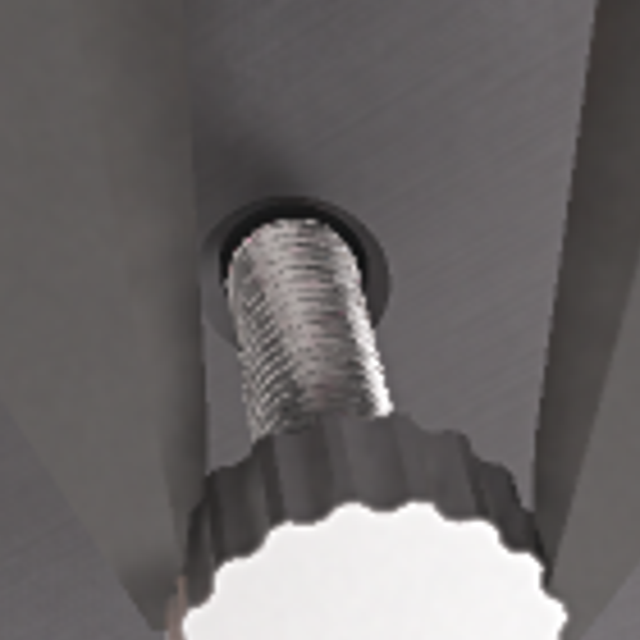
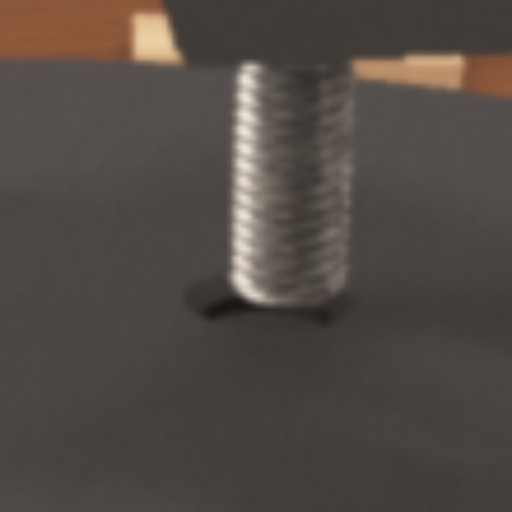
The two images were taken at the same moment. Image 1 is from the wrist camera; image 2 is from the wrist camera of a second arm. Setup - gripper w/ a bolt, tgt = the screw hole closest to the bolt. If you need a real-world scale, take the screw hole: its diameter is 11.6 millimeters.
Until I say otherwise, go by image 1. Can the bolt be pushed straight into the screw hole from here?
Not yet. Swing the bolt's back end 8 deg left and 6 deg away from the camera, pivoting on its tip. Shift the bolt 0.21 cm away from the camera. Then slide it straight in.
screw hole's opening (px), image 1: [292, 283]
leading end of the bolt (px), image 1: [291, 276]
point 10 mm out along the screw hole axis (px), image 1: [286, 361]
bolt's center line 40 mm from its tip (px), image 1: [354, 590]
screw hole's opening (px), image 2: [268, 300]
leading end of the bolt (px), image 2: [288, 281]
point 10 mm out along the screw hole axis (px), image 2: [275, 192]
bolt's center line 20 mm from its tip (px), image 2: [295, 75]
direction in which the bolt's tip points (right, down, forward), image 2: [0.08, 0.80, 0.59]
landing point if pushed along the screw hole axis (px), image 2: [286, 306]
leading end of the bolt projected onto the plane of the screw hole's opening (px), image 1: [292, 258]

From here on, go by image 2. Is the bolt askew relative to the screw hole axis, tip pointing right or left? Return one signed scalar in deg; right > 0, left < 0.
2
